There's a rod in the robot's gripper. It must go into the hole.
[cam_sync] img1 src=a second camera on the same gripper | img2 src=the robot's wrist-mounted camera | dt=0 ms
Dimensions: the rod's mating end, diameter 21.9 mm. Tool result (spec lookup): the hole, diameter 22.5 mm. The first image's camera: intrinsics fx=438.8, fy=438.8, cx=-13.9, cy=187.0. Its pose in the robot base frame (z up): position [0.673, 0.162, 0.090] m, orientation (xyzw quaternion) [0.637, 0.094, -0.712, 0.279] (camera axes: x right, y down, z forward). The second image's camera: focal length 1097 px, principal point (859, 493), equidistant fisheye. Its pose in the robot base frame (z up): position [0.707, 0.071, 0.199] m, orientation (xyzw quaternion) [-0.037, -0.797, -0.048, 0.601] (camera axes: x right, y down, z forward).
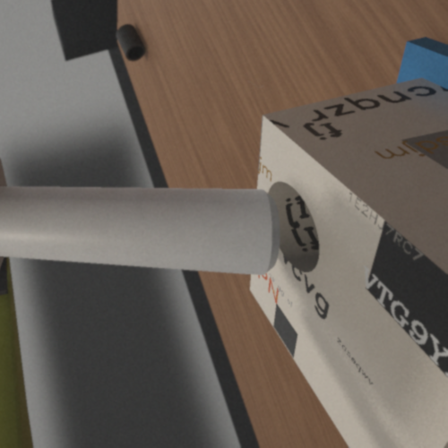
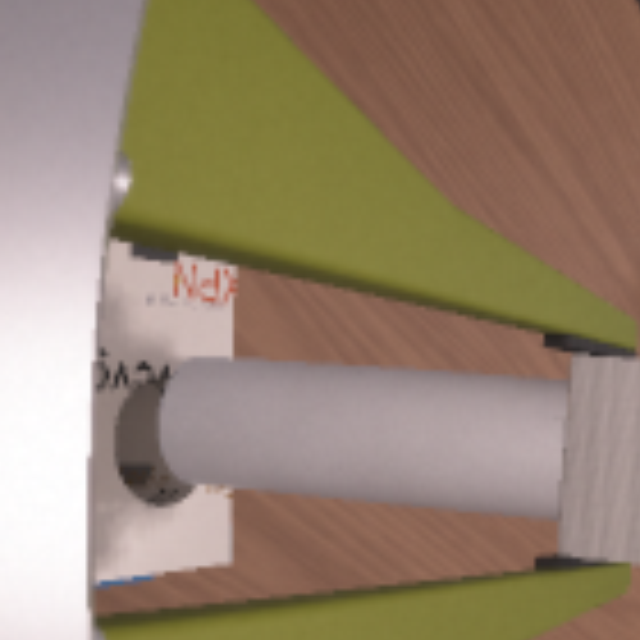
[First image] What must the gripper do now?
Tilt the rod's rear end 15 degrees toward the bottom of the picture and 9 degrees to the near side, pivoting on its tip. Shift the rod 0.0005 m toward the top of the picture and 0.0048 m to the near side. Then push it straight in.
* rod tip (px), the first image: (270, 232)
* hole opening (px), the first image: (290, 226)
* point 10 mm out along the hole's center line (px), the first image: (247, 234)
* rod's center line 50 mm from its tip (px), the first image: (73, 224)
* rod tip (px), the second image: (185, 419)
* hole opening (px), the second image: (163, 441)
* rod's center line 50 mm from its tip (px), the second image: (441, 440)
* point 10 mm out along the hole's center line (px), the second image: (197, 441)
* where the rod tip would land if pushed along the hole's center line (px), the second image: (176, 419)
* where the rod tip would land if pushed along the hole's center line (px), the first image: (282, 229)
